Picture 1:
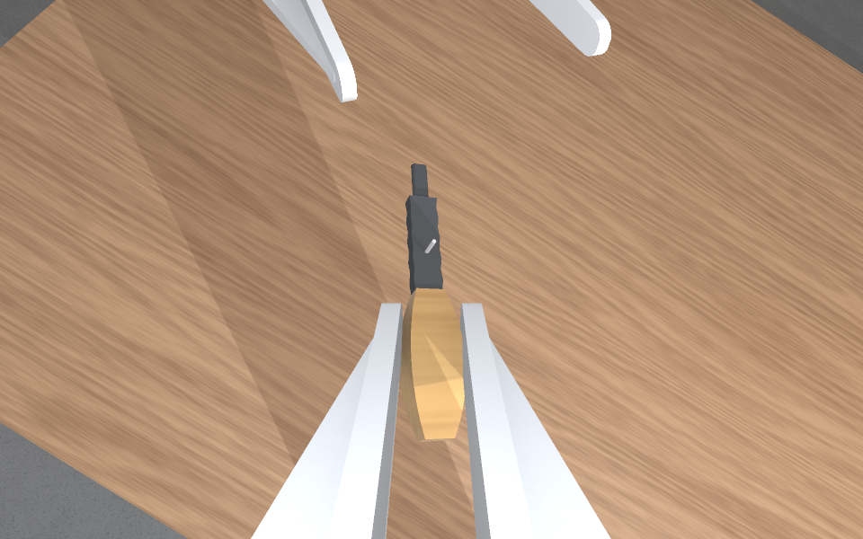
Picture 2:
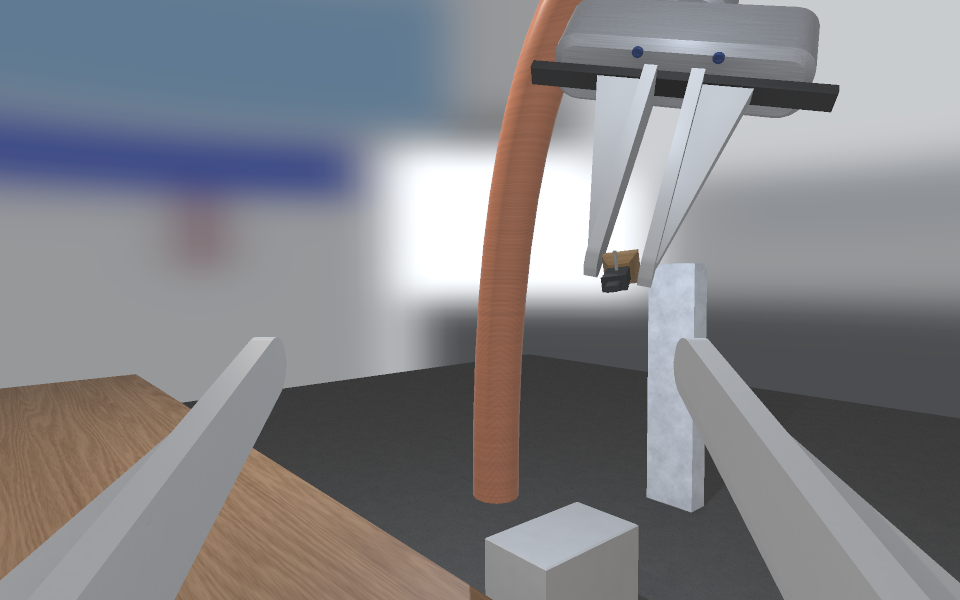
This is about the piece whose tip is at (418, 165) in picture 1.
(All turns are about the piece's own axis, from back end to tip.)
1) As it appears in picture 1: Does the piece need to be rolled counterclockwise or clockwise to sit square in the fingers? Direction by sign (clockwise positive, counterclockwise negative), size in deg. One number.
-17
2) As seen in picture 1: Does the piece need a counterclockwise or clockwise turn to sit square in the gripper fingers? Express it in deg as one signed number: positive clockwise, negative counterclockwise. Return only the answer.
-17
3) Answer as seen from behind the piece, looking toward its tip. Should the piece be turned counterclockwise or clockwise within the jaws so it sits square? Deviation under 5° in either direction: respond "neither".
counterclockwise
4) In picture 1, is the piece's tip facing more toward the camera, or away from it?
away
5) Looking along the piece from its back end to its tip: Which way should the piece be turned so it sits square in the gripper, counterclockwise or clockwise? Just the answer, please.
counterclockwise
